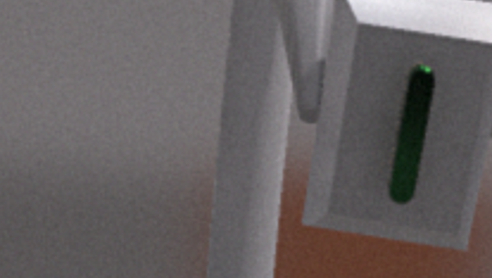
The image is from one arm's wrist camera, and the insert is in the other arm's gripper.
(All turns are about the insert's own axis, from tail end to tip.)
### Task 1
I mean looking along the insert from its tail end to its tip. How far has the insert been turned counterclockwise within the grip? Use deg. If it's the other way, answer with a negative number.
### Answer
4
